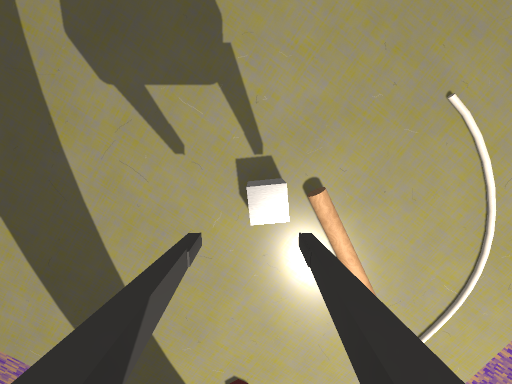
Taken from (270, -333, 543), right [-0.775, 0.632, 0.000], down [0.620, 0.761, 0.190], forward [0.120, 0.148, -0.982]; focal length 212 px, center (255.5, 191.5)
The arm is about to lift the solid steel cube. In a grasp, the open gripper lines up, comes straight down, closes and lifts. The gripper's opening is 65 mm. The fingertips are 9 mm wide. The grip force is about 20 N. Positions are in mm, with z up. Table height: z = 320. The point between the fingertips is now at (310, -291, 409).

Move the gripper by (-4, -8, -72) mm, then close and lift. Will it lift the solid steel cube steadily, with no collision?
No.

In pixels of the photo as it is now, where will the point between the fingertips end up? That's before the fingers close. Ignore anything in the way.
(250, 201)

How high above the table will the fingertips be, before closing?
17 mm

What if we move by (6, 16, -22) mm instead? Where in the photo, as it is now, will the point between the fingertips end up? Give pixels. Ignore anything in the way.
(257, 247)

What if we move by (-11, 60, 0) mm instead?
(315, 291)

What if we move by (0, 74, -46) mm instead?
(301, 276)

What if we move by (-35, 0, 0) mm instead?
(291, 207)

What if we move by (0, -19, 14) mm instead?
(228, 224)

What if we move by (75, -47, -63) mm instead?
(162, 223)

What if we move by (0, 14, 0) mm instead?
(262, 253)

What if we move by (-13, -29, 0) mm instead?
(237, 194)
